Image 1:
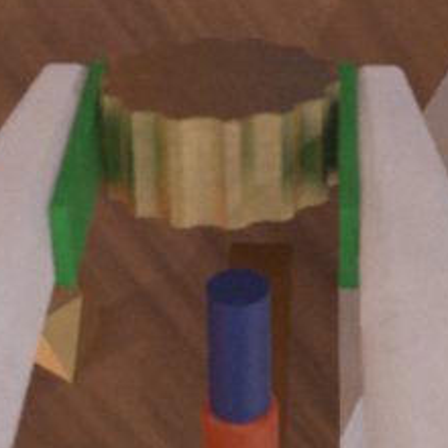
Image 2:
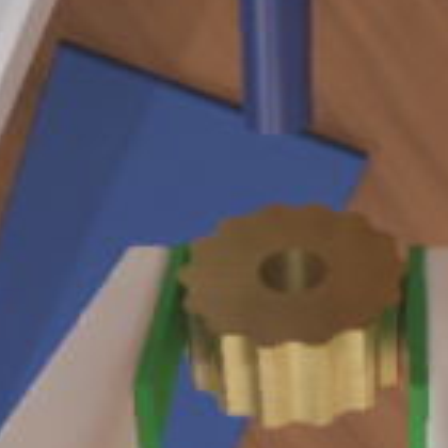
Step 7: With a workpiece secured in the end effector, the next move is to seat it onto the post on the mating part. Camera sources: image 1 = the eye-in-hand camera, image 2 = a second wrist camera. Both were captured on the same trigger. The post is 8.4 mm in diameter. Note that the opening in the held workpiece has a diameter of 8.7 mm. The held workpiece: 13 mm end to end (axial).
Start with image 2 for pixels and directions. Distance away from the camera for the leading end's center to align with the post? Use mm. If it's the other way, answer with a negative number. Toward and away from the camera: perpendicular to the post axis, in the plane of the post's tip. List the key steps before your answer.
Image 2: leading end at (292, 270), post at (278, 119)
Image 1: leading end at (221, 176), post at (238, 287)
Let g be the gap along the axis, d the offset away from image 2's camera, and s the offset to the right in image 2
s ≈ 1.3 mm
In image 2 it looks 18.8 mm out along the axis: 0.9 g - 0.43 d = 18.8
In image 1 it looks 13.3 mm out along the axis: 0.8 g + 0.59 d + 0.09 s = 13.3
Solving: g = 19.2 mm, d = -3.6 mm
=> 3.6

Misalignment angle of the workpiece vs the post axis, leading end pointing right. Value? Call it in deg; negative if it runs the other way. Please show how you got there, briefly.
Leading end at (292, 270)
10 mm back along its center line: (296, 330)
If it were straight, that would be at (294, 336)
The difference has a component of 2.0 px right
At about 7.78 px/mm, that's 2.0 / 7.78 = 0.3 mm
Its back end leans asin(0.3 / 10) = 2° that way, so its leading end points left
=> -2

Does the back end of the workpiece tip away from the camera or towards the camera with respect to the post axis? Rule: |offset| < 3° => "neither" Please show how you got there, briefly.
Leading end at (292, 270)
10 mm back along its center line: (296, 330)
If it were straight, that would be at (294, 336)
The difference has a component of 5.9 px away from the camera
At about 4.41 px/mm, that's 5.9 / 4.41 = 1.3 mm
Its back end leans asin(1.3 / 10) = 7° that way, so its leading end points towards the camera
=> Away

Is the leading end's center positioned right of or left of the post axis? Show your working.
Leading end at (292, 270), post at (278, 119)
Gap along the axis ≈ 19.1 mm
Pushed straight on, it lands at (289, 133)
Its miss has a component of 11.0 px right
Scale that way ≈ 8.43 px/mm
Offset = 11.0 / 8.43 = 1.3 mm
=> Right
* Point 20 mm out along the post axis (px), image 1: (236, 155)
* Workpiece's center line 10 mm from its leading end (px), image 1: (219, 100)
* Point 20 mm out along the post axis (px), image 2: (282, 261)
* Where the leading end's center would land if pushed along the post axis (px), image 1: (224, 303)
